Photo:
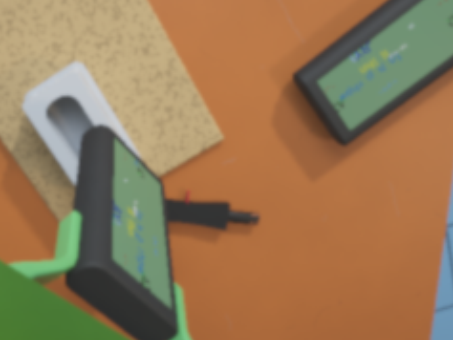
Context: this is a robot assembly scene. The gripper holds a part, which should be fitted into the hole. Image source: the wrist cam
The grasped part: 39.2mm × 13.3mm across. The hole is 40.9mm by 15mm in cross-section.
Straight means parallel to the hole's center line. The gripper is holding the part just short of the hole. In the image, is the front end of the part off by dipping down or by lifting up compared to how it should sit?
up
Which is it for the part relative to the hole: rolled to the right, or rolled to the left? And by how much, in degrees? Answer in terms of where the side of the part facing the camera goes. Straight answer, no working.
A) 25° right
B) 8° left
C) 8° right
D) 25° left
B
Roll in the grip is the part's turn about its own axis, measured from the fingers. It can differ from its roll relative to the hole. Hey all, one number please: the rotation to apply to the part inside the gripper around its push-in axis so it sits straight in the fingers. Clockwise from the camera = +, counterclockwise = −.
-6°
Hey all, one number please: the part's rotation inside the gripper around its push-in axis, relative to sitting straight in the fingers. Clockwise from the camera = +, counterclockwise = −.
6°
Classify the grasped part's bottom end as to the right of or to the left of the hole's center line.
Right
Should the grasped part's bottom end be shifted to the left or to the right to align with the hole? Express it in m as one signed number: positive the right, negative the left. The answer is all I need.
-0.0157
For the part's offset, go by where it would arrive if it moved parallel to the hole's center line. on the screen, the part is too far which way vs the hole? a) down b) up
a
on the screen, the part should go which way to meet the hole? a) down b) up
b
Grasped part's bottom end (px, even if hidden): [123, 164]
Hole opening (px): [83, 143]
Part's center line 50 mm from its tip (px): [124, 258]
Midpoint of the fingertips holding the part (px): [124, 254]
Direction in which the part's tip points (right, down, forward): [0.00, -0.64, 0.77]
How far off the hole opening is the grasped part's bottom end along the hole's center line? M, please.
Hard to tell from nearly end-on: roughly 0.0110 to 0.0340 m. A look from the side would settle it.
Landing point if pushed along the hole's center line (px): [123, 152]
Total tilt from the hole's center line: 20°
